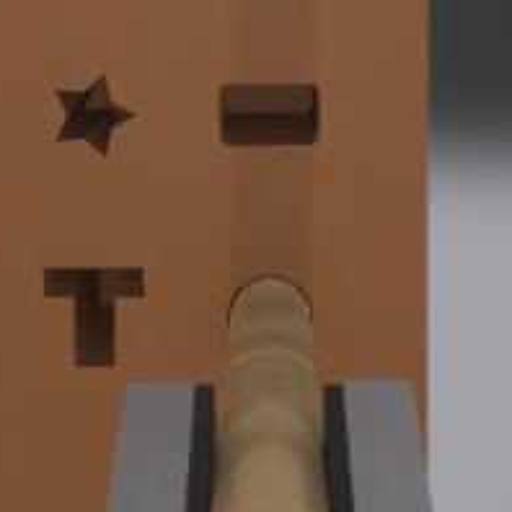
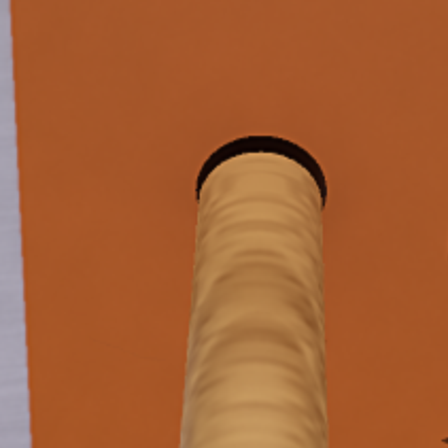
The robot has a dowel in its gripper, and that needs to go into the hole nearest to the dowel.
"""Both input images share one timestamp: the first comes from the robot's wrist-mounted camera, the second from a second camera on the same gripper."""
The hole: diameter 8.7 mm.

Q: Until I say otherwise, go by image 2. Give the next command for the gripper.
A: It's lined up and straight, so slide it straight in.

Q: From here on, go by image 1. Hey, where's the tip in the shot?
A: (270, 317)

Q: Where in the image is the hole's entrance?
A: (270, 317)

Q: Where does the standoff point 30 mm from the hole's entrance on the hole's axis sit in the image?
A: (270, 428)

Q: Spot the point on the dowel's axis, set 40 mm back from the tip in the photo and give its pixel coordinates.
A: (270, 479)

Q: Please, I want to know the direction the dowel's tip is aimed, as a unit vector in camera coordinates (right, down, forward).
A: [0.02, -0.05, 1.00]

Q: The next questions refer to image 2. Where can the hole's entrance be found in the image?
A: (261, 191)

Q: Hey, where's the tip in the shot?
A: (260, 204)

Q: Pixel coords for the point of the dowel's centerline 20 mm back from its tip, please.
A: (255, 400)

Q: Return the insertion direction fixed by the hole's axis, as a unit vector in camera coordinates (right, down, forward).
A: [0.00, -0.50, 0.87]

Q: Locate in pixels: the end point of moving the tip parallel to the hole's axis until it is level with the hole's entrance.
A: (260, 195)

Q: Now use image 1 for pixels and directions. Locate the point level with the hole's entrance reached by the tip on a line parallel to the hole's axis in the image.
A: (270, 314)
